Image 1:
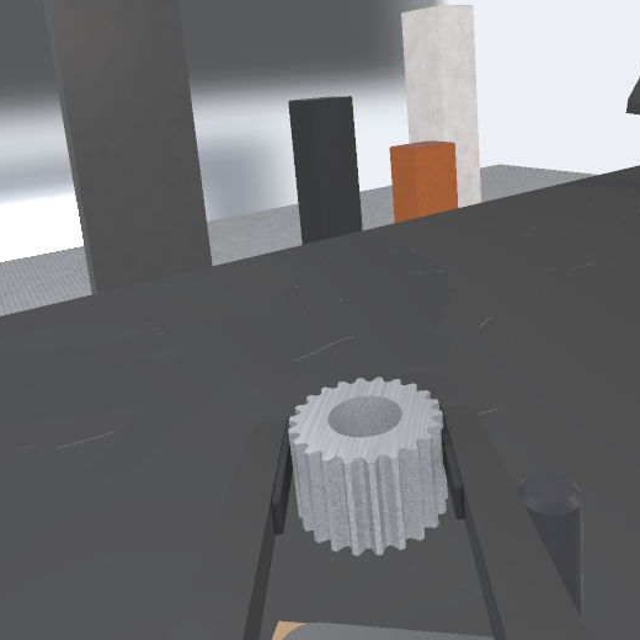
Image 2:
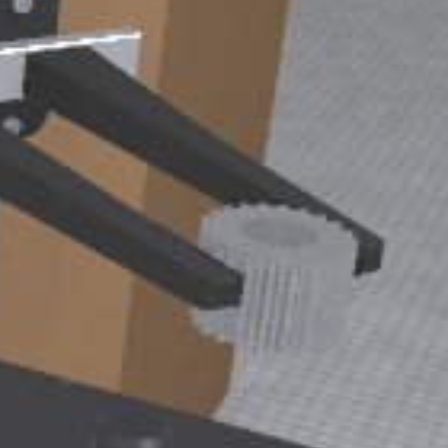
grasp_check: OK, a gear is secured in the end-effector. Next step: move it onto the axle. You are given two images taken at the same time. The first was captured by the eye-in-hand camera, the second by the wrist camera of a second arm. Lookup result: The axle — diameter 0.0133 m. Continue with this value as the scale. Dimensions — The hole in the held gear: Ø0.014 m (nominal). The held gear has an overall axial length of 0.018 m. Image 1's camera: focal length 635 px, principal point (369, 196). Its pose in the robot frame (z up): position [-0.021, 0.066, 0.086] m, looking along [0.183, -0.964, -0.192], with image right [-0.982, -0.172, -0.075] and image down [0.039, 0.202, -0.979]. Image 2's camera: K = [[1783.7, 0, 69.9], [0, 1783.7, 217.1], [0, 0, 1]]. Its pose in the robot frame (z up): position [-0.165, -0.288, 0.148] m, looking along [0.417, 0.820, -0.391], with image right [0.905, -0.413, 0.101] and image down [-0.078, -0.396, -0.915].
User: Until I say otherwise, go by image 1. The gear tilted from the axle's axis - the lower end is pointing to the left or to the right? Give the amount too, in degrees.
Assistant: 0°
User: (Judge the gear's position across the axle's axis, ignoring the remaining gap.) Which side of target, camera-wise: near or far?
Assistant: Near.
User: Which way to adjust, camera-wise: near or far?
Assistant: Far.
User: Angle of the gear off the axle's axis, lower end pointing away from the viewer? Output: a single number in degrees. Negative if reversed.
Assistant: 1
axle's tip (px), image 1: (548, 486)
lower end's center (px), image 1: (372, 498)
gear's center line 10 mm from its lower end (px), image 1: (368, 452)
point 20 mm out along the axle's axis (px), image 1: (546, 399)
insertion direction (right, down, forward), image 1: [0.07, 0.98, 0.19]
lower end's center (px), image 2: (265, 321)
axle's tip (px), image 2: (134, 424)
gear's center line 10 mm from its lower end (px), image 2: (273, 272)
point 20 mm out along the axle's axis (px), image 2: (148, 319)
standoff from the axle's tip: 7.5 mm
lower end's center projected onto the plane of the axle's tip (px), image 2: (259, 357)
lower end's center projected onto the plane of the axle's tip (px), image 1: (375, 532)
